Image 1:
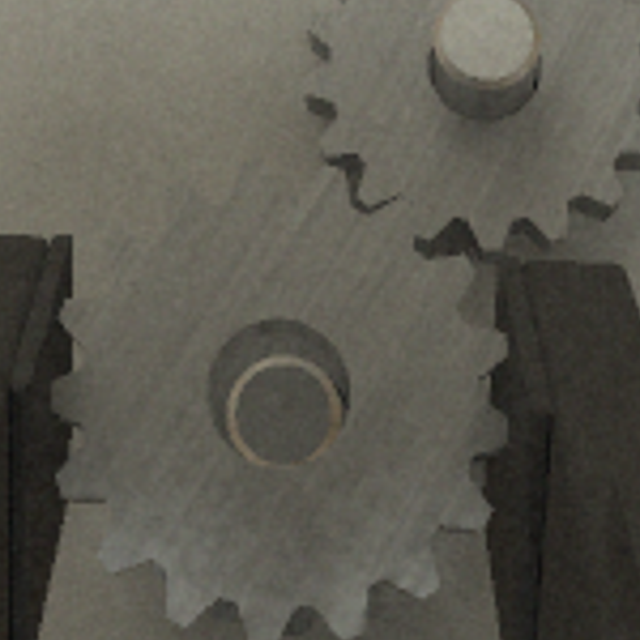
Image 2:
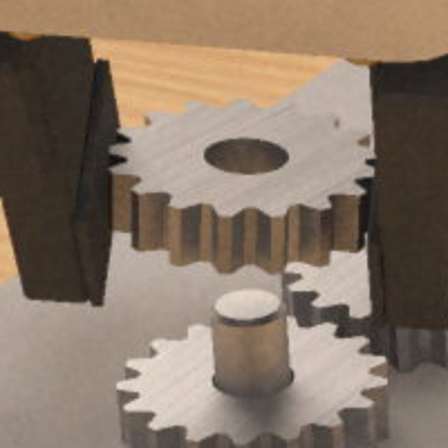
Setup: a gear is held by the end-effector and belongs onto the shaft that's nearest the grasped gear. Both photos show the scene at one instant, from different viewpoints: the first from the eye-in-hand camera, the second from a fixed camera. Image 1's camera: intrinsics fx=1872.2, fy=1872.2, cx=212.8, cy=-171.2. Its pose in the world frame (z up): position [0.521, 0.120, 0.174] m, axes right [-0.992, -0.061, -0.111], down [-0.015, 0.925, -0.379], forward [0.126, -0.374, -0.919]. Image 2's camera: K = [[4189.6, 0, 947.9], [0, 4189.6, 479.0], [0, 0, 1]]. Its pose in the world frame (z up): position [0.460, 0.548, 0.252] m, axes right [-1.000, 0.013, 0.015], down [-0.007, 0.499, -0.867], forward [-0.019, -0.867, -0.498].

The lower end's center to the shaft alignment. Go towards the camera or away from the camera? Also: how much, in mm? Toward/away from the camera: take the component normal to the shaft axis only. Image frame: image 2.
0 mm
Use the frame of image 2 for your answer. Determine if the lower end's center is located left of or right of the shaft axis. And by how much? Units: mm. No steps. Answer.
Right, 1 mm
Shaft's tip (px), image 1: x=283, y=413
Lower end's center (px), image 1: x=278, y=403
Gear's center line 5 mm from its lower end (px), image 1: x=278, y=395
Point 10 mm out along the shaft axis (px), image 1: x=272, y=401
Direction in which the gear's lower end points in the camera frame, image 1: [0.03, 0.39, 0.92]
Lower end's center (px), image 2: x=245, y=213
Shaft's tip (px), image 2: x=247, y=304
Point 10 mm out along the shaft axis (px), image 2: x=241, y=228
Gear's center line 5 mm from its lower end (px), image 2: x=246, y=174
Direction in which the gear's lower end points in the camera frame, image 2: [-0.10, 0.87, 0.49]
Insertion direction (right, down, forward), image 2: [-0.02, 0.87, 0.50]
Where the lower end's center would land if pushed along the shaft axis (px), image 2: x=252, y=305
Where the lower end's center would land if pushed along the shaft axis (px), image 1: x=290, y=418
